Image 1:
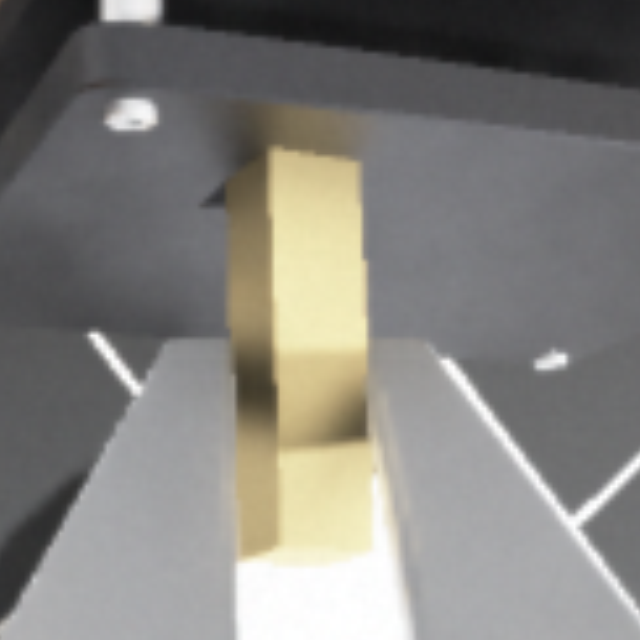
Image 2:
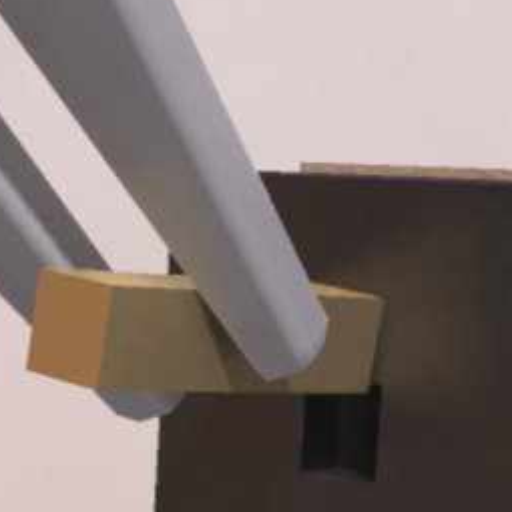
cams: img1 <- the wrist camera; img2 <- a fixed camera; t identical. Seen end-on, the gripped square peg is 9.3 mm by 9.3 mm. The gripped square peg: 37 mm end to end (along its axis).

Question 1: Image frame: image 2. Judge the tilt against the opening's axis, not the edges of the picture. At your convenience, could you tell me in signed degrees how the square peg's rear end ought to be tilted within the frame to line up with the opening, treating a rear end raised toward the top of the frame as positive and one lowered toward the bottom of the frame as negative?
-2°

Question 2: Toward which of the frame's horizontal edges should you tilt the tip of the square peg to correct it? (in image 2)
Toward the top edge

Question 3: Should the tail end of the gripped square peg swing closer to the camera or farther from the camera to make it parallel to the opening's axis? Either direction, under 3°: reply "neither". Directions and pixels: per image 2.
neither

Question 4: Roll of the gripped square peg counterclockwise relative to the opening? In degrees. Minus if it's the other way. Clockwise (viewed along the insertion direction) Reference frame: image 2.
-6

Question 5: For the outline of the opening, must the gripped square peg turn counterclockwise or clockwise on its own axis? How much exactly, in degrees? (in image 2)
6° counterclockwise

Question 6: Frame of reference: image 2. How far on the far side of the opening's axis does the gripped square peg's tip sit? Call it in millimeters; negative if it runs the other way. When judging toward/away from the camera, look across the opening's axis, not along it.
-1

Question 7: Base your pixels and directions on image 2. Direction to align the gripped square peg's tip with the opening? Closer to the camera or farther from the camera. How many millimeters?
1 mm farther

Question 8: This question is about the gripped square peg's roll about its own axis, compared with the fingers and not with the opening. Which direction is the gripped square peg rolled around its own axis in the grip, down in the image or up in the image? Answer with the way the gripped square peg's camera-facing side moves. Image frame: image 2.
down
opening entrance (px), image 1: (262, 196)
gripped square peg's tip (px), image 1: (291, 171)
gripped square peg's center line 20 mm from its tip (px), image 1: (298, 374)
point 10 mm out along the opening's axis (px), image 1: (264, 293)
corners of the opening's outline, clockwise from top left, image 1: (200, 206), (233, 176), (326, 186), (290, 214)
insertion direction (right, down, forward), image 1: [-0.01, -0.96, 0.28]
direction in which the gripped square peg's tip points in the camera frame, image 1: [-0.03, -0.95, 0.32]
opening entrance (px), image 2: (338, 428)
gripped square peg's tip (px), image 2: (339, 337)
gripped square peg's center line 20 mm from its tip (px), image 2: (201, 332)
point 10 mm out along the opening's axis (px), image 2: (271, 433)
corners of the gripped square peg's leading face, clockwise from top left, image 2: (311, 282), (384, 298), (367, 392), (295, 374)
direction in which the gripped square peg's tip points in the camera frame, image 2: [0.76, -0.05, 0.65]
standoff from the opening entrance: 0 mm
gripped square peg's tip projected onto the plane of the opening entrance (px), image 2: (341, 337)
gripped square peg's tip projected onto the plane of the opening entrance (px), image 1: (291, 167)

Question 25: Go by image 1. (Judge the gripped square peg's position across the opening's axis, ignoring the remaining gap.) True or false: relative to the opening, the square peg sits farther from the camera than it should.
False

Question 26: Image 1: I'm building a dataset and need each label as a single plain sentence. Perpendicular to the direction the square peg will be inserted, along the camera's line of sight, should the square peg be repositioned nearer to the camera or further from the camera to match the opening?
It should be repositioned further from the camera.
